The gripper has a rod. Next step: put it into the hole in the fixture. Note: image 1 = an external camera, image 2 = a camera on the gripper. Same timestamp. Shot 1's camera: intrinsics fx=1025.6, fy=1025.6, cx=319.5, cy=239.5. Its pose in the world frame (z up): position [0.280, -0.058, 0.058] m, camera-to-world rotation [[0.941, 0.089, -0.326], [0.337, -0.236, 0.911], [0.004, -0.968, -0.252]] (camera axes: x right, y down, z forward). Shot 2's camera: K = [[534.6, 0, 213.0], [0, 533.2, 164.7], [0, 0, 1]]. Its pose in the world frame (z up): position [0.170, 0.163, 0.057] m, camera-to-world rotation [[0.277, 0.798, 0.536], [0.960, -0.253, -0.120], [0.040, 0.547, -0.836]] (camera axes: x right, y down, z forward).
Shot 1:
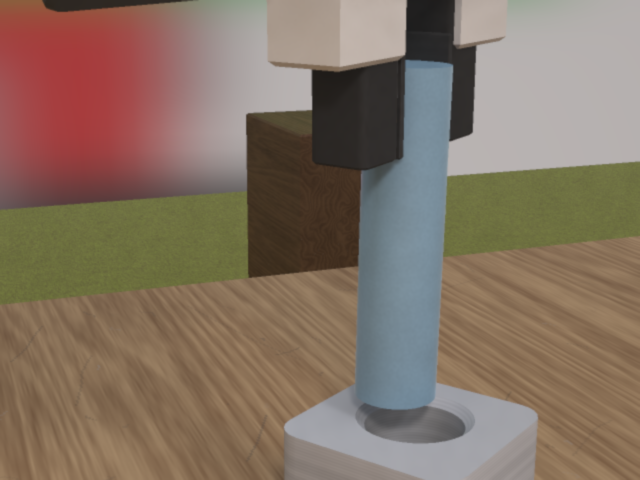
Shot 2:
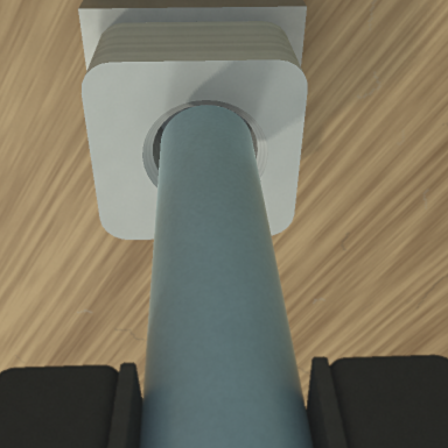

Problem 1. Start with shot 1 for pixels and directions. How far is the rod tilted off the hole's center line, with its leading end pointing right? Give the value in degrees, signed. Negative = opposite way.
-1
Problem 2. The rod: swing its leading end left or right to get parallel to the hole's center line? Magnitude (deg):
Right, 1 degree
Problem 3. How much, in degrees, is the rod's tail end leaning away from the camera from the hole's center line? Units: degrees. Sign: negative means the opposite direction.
0
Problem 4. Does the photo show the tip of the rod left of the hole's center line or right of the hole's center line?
Left
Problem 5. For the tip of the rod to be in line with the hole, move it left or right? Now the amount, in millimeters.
Right, 5 mm
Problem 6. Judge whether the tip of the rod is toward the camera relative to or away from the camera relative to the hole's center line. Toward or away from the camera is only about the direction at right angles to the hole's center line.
Away
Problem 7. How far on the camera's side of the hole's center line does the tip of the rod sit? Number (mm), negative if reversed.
-3
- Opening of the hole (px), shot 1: (414, 417)
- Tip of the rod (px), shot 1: (394, 392)
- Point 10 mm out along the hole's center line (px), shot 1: (416, 375)
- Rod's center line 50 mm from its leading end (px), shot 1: (404, 174)
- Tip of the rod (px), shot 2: (206, 145)
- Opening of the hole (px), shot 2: (205, 156)
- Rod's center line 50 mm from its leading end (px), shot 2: (220, 363)
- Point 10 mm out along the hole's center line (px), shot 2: (206, 183)
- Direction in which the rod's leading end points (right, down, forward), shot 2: [-0.04, -0.56, 0.83]
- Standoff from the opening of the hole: 4 mm
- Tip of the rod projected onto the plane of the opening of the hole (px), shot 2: (205, 134)
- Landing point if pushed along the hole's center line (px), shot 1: (394, 410)
